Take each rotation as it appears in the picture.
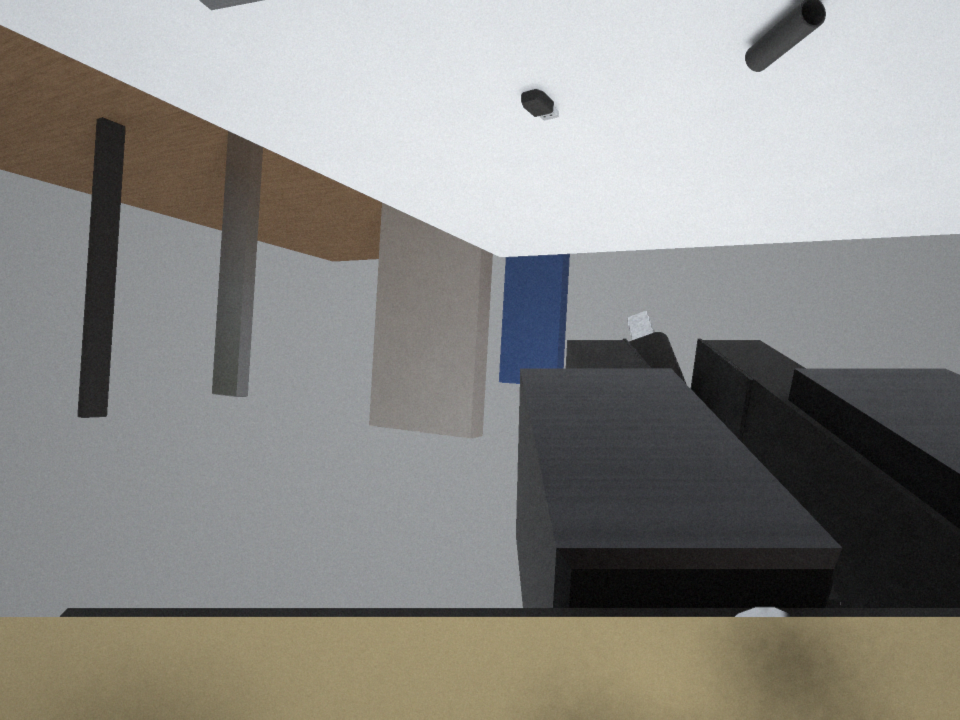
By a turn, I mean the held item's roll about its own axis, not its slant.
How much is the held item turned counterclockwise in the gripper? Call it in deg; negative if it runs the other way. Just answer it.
28
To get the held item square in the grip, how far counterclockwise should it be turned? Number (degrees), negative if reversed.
-28
